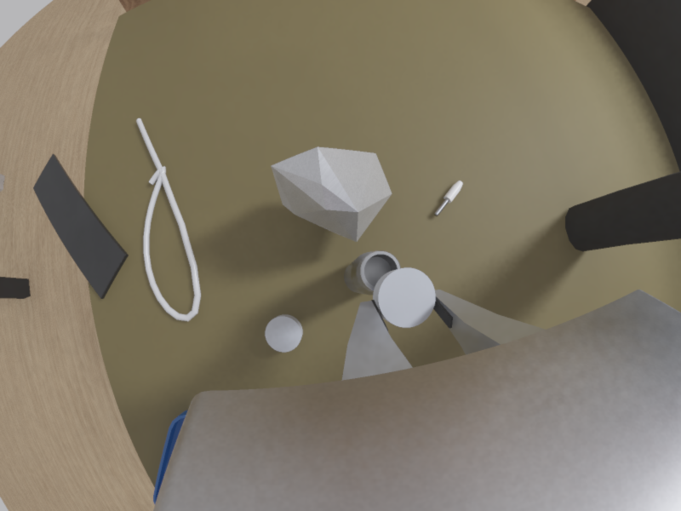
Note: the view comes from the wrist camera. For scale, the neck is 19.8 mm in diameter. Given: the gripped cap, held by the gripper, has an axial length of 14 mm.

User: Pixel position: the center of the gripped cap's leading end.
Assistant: (399, 296)
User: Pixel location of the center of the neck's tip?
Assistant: (381, 271)
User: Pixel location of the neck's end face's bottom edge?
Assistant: (381, 291)
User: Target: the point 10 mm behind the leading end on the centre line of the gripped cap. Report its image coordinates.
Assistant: (405, 297)
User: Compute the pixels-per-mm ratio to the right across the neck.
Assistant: 2.1
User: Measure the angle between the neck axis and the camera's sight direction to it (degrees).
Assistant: 12 deg
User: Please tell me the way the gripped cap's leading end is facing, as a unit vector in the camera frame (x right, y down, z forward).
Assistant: [-0.06, 0.11, 0.99]
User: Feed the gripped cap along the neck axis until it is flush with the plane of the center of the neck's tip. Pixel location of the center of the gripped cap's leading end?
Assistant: (398, 296)
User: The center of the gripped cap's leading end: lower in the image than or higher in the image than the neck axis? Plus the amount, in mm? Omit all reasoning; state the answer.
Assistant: Lower, 12.2 mm
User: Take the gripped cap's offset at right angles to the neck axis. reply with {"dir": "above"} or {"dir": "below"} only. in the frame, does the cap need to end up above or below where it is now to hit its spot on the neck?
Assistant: {"dir": "above"}
